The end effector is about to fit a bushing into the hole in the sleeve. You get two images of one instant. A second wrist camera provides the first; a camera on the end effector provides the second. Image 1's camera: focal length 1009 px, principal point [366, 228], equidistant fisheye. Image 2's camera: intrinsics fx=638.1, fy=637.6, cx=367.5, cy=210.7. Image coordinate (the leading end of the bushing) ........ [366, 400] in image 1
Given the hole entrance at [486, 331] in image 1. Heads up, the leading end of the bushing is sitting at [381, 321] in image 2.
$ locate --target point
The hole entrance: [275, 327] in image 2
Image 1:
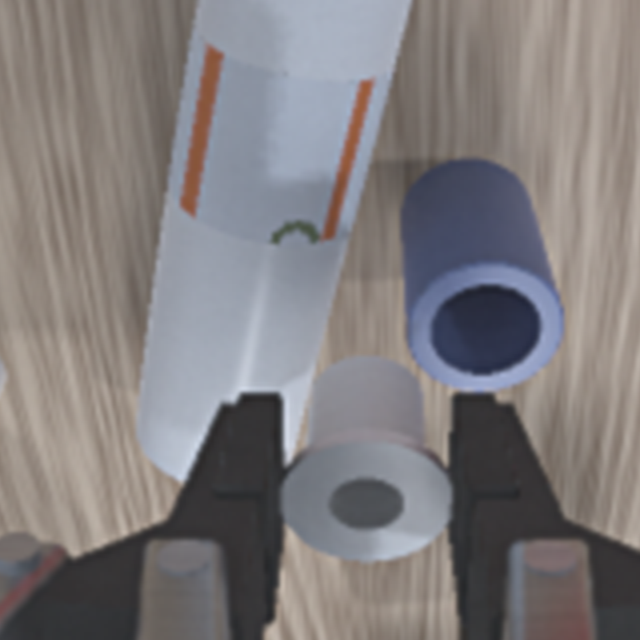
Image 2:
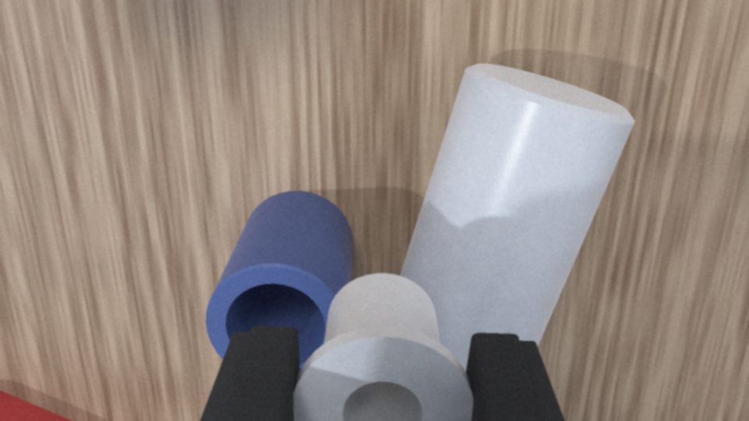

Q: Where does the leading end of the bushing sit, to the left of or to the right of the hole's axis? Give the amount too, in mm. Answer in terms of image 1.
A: 16.1 mm left
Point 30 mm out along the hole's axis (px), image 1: [512, 493]
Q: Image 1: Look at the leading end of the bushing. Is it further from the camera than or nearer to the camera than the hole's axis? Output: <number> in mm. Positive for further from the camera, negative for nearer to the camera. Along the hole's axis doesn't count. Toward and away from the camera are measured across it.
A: 4.5
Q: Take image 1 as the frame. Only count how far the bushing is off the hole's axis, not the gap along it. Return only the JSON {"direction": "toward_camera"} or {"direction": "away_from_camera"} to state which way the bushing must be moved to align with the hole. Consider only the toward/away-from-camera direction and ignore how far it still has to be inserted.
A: {"direction": "toward_camera"}
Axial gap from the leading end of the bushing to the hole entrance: 6.9 mm
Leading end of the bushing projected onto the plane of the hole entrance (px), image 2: [381, 295]
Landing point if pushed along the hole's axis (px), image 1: [366, 367]
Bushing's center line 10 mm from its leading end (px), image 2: [382, 365]
